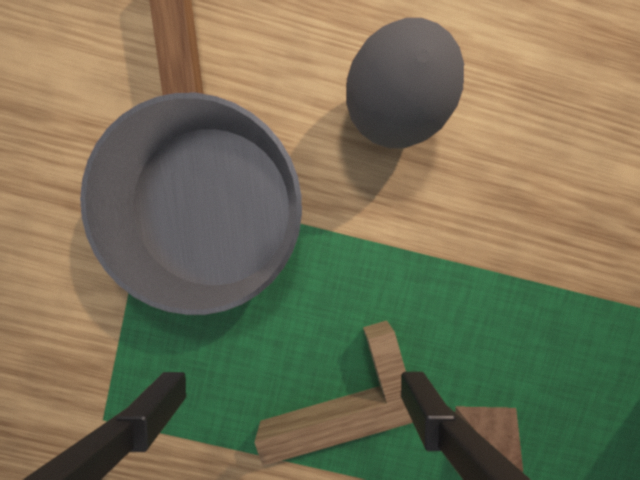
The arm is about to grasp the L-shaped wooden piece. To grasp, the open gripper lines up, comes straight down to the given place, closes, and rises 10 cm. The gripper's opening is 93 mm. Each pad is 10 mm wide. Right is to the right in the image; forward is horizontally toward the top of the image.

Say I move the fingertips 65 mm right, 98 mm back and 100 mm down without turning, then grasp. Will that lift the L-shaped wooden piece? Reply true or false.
false

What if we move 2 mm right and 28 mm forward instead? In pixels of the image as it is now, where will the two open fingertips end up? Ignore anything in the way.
(188, 322) and (405, 322)

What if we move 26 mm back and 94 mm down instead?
(245, 344) and (363, 344)

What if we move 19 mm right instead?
(231, 385) and (444, 384)

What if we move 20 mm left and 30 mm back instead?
(142, 449) and (353, 449)

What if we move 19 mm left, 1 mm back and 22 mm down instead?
(169, 361) and (350, 361)

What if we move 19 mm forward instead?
(184, 342) and (401, 342)

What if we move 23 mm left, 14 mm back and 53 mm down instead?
(190, 356) and (337, 356)

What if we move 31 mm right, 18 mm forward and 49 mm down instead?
(275, 307) and (427, 308)
